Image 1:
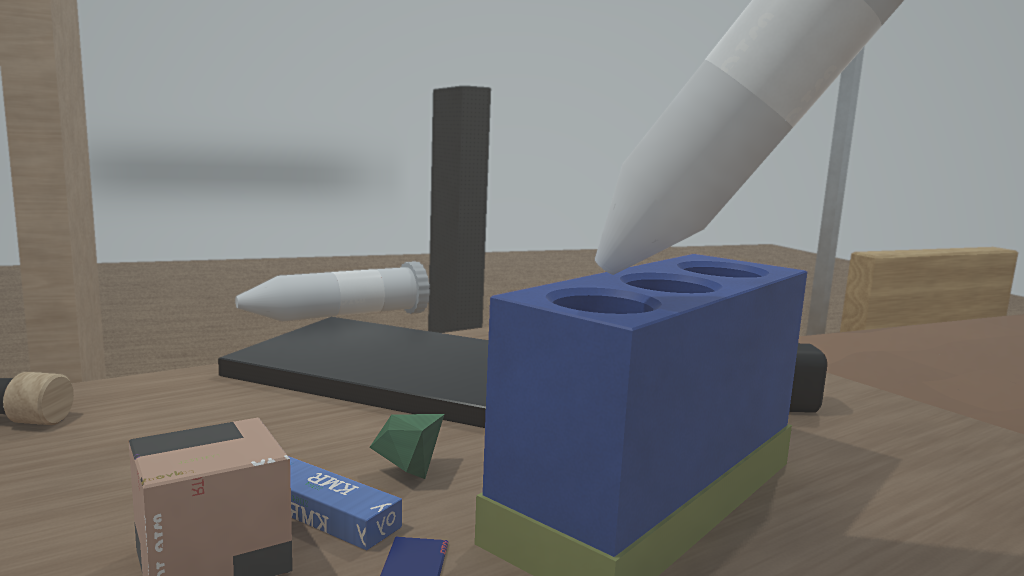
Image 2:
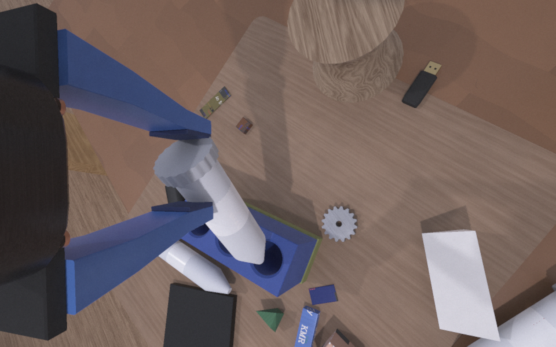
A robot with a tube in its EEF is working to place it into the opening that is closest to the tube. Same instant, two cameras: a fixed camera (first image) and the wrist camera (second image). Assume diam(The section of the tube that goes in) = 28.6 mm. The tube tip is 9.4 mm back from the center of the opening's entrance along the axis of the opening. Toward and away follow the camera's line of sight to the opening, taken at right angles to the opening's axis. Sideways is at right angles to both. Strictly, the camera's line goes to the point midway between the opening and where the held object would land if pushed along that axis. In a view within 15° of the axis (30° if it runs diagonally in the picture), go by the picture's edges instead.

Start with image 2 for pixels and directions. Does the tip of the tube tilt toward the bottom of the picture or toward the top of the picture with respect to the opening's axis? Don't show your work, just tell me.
Down
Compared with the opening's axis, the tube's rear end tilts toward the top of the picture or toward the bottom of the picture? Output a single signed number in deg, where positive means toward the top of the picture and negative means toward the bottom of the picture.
33
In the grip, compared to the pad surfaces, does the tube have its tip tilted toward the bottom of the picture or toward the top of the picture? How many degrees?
45 degrees down
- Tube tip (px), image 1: [604, 266]
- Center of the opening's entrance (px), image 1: [603, 299]
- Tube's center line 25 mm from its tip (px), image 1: [661, 198]
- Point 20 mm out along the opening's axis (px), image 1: [608, 230]
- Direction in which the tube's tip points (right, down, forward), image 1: [-0.58, 0.74, 0.34]
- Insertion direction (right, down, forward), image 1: [-0.04, 0.98, 0.21]
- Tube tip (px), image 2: [259, 260]
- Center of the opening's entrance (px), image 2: [266, 258]
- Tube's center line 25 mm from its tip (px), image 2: [248, 244]
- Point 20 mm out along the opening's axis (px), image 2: [255, 261]
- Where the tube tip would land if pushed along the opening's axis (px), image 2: [264, 258]
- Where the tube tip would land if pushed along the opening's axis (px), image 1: [602, 298]
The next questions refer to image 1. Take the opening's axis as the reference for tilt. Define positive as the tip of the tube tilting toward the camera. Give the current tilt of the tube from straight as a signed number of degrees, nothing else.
-7
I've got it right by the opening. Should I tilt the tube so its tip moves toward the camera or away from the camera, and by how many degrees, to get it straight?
Tip toward the camera, 7°
